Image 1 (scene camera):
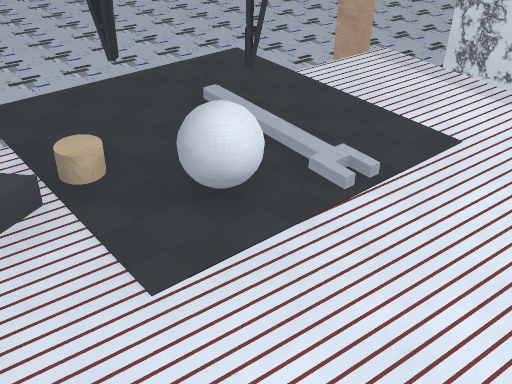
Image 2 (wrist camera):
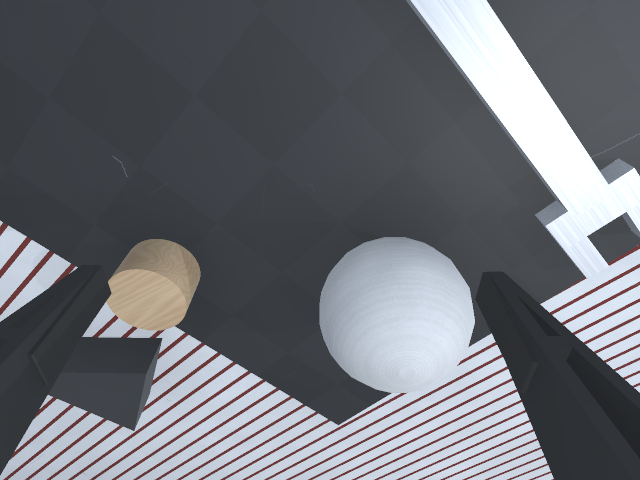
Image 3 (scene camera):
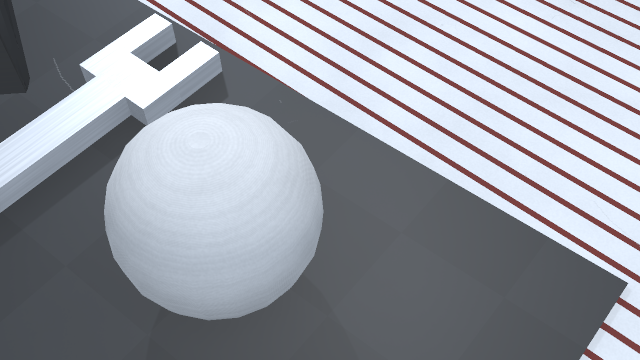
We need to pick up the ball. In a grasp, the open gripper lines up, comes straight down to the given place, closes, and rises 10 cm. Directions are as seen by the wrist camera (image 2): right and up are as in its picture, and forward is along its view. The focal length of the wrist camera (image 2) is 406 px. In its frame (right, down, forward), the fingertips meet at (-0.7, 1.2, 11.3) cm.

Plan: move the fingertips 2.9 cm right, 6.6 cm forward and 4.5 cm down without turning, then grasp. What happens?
It slips out as the fingers close.

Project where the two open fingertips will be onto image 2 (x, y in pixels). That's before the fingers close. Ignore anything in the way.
(251, 368) and (486, 372)

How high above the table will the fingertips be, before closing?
4.4 cm

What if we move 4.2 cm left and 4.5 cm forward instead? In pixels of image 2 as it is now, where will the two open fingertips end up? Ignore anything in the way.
(59, 268) and (325, 272)
